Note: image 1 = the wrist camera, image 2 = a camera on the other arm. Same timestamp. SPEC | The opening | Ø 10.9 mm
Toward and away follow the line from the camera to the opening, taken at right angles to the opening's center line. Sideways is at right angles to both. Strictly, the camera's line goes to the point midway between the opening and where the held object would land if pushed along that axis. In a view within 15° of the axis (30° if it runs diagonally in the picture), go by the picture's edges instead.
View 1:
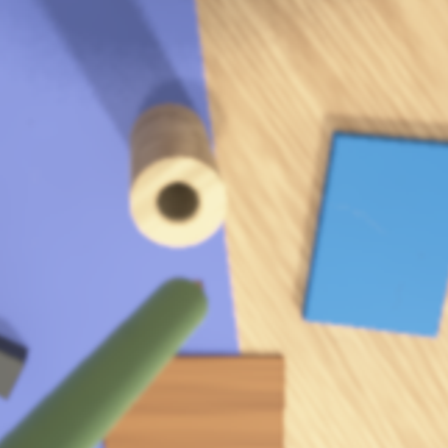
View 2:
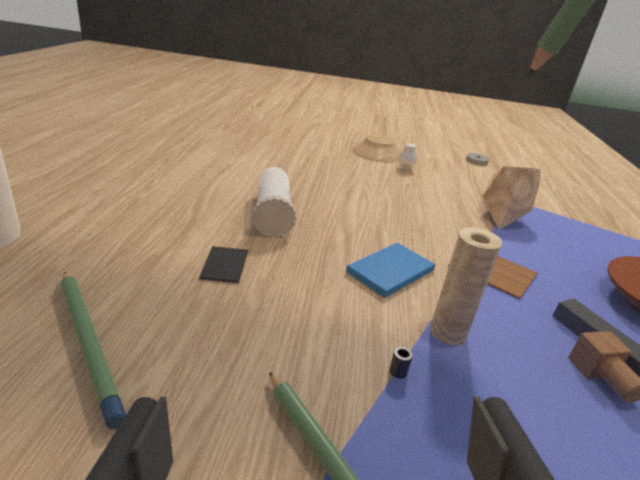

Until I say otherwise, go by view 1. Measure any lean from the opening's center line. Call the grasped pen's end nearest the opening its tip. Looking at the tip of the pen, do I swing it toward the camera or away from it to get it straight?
Toward
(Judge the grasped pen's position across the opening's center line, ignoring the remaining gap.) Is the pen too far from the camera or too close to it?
Too close to the camera, by 10.7 mm.
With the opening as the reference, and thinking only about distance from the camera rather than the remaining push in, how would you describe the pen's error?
Closer to the camera than the target
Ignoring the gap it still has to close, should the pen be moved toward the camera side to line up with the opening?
No
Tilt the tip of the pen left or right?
Left
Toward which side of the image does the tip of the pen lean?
Right
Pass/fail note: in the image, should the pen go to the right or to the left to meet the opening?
To the left
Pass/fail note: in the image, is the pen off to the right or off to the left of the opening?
Off to the right
